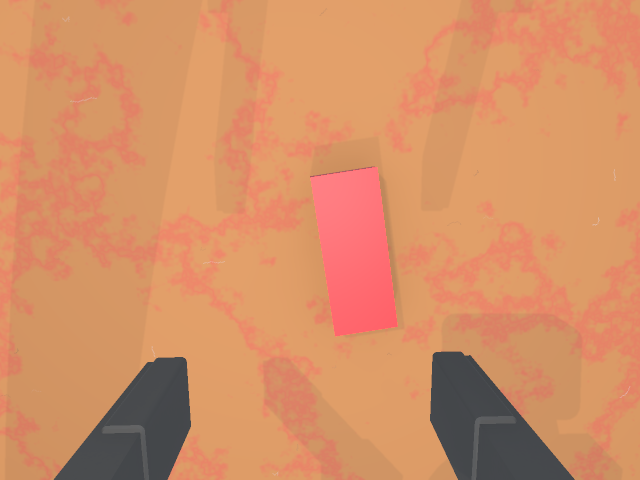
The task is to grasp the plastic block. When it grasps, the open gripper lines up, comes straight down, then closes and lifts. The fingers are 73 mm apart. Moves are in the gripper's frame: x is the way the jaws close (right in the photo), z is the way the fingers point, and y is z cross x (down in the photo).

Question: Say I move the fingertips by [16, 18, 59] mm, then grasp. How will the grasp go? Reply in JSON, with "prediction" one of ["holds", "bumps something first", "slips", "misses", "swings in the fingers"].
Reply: {"prediction": "misses"}
